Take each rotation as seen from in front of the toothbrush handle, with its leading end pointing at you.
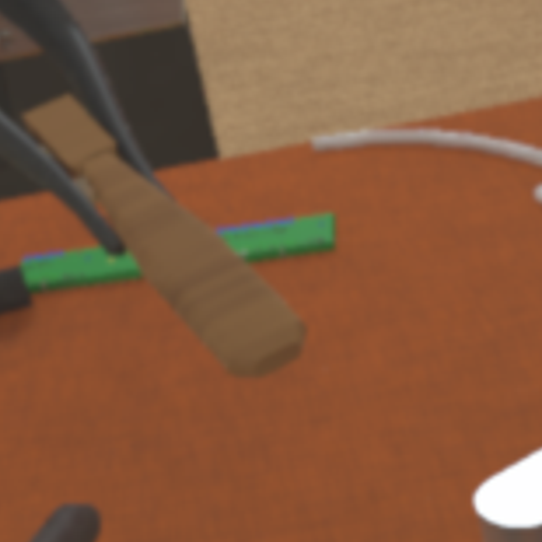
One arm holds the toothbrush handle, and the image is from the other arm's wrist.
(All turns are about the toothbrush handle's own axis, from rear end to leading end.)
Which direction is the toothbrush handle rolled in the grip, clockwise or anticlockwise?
anticlockwise
